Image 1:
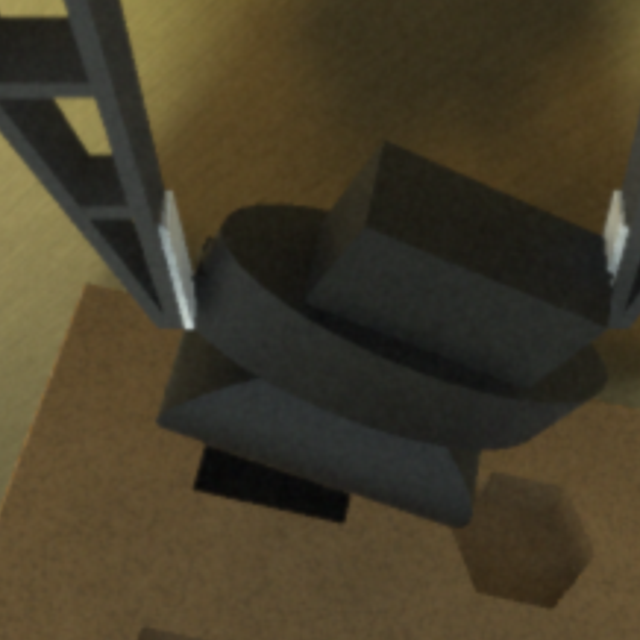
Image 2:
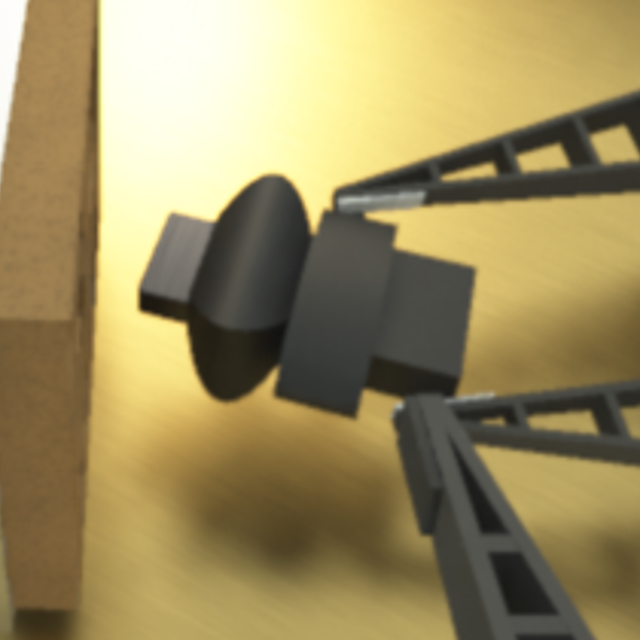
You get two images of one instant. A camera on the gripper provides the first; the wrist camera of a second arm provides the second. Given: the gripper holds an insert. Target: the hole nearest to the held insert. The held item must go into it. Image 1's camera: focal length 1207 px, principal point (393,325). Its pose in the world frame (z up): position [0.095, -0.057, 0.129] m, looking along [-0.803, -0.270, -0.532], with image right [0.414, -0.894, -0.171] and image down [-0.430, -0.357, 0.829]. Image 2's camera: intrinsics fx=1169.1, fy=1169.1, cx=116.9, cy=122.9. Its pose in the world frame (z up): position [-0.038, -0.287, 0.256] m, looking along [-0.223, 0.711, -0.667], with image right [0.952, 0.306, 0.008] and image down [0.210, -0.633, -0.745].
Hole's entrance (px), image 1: (274,482)
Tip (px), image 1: (280,446)
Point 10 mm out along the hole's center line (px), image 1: (278,459)
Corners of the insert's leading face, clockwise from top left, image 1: (216,400), (352,449), (343,492), (204,444)
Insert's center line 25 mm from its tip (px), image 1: (337,391)
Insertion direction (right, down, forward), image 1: [-0.15, 0.51, 0.85]
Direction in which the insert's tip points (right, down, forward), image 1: [-0.42, 0.42, 0.80]
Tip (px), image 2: (152,259)
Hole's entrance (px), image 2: (94,256)
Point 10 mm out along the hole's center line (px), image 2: (135,258)
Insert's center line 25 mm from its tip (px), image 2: (252,284)
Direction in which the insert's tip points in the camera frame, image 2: [-0.95, -0.21, 0.24]
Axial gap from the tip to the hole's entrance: 14.3 mm
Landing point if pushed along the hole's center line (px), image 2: (94,257)
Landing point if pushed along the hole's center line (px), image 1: (274,480)

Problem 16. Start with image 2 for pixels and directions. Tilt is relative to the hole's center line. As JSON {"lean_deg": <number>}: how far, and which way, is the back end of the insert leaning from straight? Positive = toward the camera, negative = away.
{"lean_deg": 12}

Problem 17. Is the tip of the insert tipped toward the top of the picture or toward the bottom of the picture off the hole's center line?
Up

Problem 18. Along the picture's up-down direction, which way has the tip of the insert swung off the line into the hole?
Upward

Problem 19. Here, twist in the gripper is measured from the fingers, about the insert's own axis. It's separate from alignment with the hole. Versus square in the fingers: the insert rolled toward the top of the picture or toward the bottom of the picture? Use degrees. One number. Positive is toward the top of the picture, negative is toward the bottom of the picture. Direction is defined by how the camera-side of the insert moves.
+10

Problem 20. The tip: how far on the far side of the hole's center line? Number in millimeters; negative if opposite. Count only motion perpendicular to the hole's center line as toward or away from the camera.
+0.4

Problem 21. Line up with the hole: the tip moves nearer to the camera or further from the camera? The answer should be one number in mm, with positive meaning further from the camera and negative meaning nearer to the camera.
-0.4

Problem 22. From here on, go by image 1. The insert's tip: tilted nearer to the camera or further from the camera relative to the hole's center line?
Further
